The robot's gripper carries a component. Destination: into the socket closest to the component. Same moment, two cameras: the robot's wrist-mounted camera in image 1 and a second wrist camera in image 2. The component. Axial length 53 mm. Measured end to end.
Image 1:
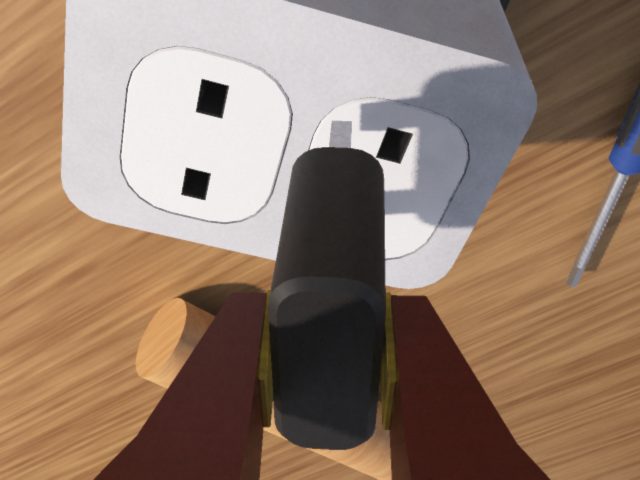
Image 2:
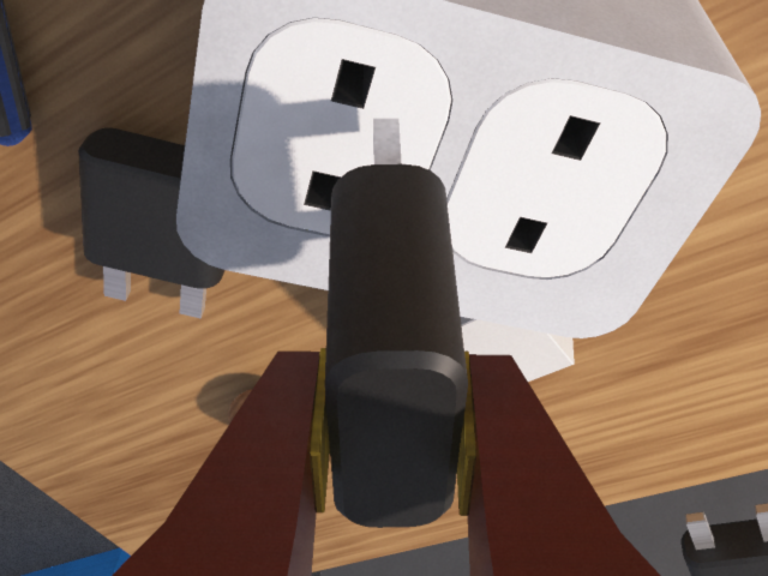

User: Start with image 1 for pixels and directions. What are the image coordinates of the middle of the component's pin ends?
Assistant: [340, 180]
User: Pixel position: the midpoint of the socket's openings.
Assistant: [377, 186]
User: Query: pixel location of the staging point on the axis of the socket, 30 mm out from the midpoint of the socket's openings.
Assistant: [381, 283]
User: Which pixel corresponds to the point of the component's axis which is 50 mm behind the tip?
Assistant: [326, 365]
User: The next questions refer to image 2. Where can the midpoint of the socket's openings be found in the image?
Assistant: [337, 140]
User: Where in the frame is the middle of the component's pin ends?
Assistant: [385, 187]
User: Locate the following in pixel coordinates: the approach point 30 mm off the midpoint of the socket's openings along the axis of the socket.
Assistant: [327, 260]
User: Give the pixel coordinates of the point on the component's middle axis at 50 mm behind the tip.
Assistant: [394, 440]
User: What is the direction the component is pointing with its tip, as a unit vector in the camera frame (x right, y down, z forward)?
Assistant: [-0.02, -0.72, 0.69]
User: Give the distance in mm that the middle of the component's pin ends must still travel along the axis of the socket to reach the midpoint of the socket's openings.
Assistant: 6 mm
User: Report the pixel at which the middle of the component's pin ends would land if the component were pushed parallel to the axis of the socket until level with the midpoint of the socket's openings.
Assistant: [385, 168]
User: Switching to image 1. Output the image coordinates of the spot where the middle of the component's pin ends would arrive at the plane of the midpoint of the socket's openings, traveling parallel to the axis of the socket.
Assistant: [340, 164]
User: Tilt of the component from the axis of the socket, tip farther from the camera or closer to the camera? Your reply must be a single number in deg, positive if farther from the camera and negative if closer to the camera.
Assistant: 2
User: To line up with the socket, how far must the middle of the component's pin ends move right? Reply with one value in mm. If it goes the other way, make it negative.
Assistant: 8
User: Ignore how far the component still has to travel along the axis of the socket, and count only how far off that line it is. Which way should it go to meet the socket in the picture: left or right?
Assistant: Right
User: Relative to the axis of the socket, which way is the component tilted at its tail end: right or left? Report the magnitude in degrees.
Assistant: Left, 1°
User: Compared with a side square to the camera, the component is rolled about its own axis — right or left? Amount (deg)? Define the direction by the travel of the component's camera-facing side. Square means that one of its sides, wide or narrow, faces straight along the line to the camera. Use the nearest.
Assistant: Left, 2°
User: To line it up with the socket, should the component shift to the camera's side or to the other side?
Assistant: the other side
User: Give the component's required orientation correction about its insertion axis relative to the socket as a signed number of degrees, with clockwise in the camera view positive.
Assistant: 15°
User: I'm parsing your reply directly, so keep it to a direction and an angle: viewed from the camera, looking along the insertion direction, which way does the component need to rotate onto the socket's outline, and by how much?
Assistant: clockwise 15°
